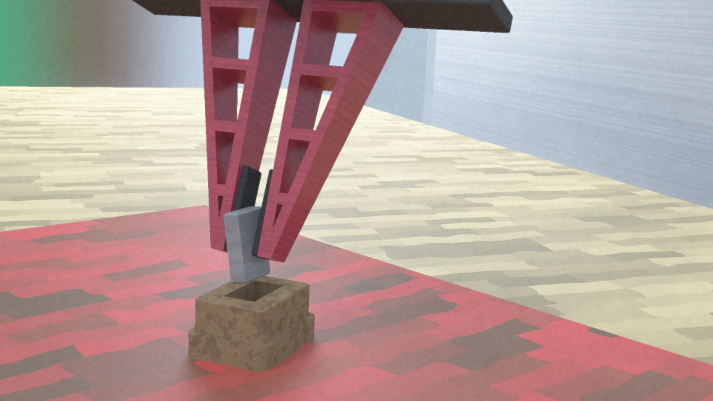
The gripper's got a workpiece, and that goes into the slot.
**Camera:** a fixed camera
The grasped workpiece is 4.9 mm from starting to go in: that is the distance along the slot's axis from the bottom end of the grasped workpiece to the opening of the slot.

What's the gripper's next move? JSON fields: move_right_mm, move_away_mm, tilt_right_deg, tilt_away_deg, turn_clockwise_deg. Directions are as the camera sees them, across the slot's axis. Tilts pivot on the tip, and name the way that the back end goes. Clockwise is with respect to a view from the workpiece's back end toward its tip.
{"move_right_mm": 1.0, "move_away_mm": 4.1, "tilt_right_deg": 8, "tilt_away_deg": -6, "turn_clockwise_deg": -3}
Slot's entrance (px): (254, 290)
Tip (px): (251, 279)
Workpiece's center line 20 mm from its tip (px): (243, 213)
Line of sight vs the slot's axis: 73 degrees
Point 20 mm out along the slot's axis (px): (255, 227)
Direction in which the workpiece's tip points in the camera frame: [0.10, 0.99, 0.11]
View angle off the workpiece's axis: 80 degrees
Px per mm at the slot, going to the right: 3.3
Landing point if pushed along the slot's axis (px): (251, 294)
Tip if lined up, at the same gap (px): (254, 275)
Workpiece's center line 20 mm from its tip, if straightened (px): (252, 214)
